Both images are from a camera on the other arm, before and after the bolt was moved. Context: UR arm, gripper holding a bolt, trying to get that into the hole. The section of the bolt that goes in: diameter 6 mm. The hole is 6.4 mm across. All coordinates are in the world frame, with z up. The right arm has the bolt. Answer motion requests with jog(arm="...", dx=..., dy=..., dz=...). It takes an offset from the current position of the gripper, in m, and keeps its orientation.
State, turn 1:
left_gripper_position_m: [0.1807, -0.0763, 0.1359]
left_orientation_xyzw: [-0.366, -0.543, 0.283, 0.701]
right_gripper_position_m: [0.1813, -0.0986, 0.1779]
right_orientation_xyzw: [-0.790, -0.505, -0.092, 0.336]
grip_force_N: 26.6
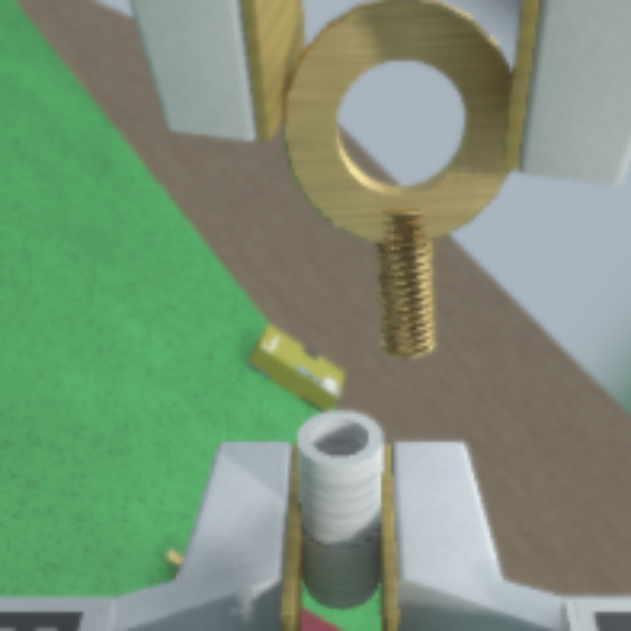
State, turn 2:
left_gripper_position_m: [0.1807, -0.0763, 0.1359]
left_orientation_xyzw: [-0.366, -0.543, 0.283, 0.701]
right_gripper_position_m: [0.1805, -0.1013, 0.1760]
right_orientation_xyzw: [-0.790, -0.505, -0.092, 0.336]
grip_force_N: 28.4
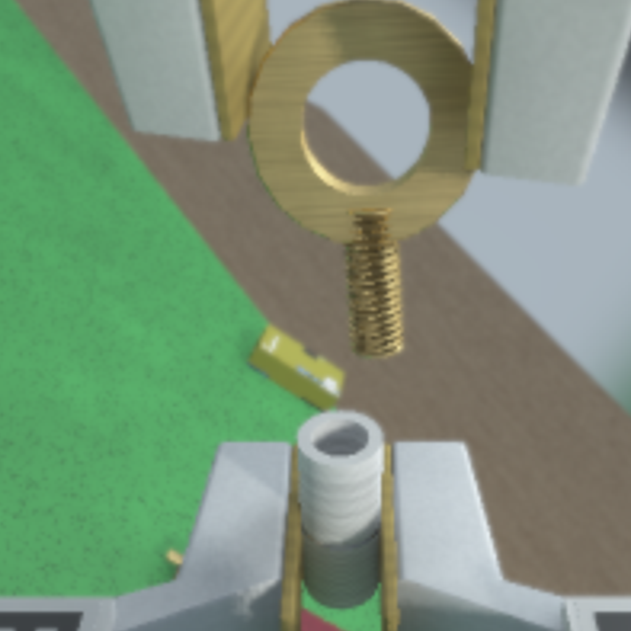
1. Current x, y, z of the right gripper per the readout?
[0.1805, -0.1013, 0.1760]
